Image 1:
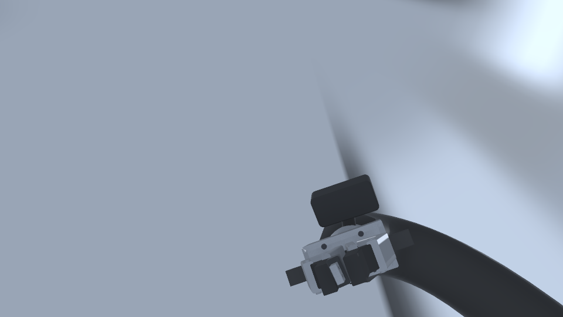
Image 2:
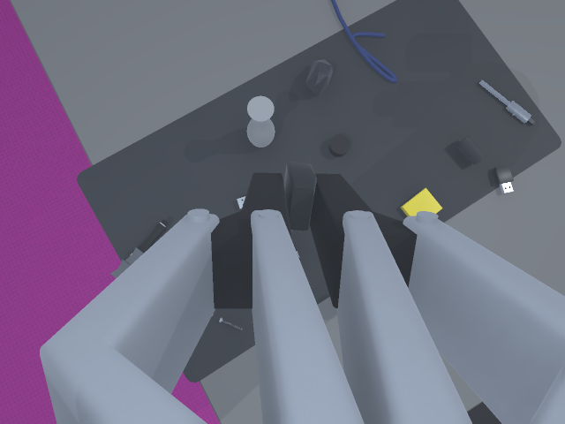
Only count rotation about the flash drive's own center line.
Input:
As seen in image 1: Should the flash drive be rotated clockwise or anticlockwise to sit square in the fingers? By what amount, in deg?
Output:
6° clockwise
